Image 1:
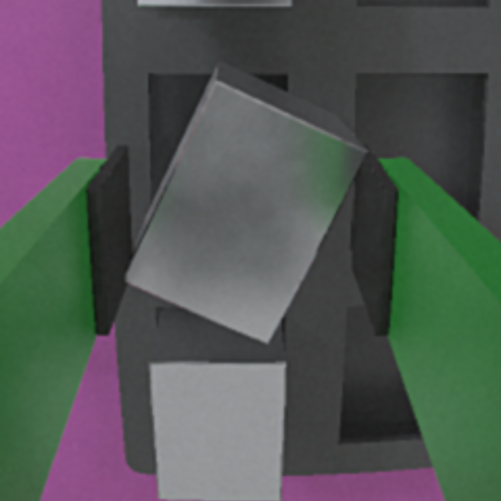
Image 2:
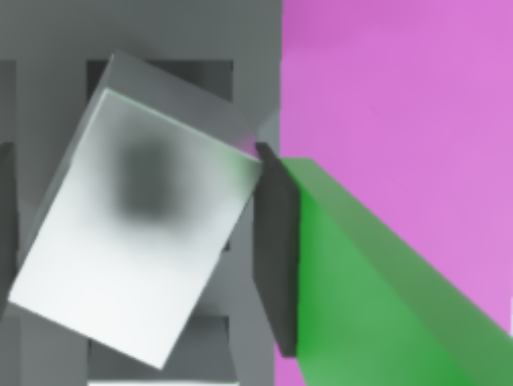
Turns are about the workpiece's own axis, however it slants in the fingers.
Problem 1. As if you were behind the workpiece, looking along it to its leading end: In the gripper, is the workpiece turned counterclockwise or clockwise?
Clockwise
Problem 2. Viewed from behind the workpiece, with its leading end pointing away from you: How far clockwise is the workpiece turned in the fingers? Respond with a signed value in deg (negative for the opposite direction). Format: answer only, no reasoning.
25
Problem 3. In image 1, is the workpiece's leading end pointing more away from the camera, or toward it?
Away
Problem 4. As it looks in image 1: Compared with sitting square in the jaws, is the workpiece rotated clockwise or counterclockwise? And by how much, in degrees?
Clockwise, 25 degrees
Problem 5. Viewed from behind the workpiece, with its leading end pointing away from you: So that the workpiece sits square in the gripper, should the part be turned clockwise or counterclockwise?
Counterclockwise
